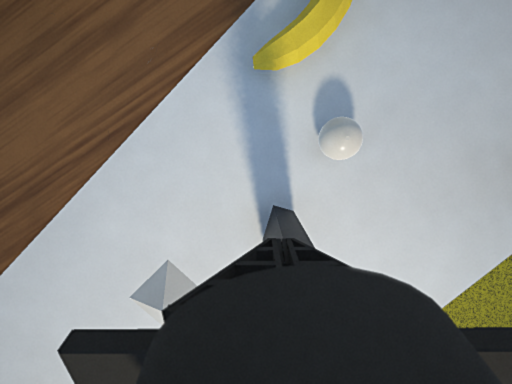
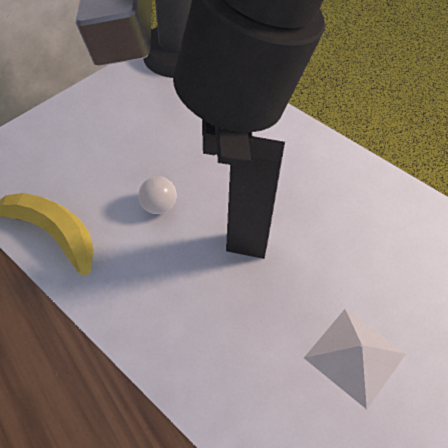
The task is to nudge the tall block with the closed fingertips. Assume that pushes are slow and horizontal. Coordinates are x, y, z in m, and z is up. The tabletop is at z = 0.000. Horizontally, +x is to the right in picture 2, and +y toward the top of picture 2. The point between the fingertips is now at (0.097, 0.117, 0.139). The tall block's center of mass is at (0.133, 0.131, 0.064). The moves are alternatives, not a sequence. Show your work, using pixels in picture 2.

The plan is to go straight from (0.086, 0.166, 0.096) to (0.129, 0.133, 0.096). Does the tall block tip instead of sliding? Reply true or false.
Center of mass: (252, 203)
Path: (195, 142) to (250, 174)
The push is 0.096 m up, and the edge of the base is 0.018 m past the center of mass.
Tipping takes table friction over about 0.2, and most tables have more.
Answer: true

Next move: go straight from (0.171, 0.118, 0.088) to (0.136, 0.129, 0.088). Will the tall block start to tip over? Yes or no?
Center of mass: (252, 203)
Path: (304, 197) to (258, 185)
The push is 0.088 m up, and the edge of the base is 0.018 m past the center of mass.
Tipping takes table friction over about 0.2, and most tables have more.
Answer: Yes
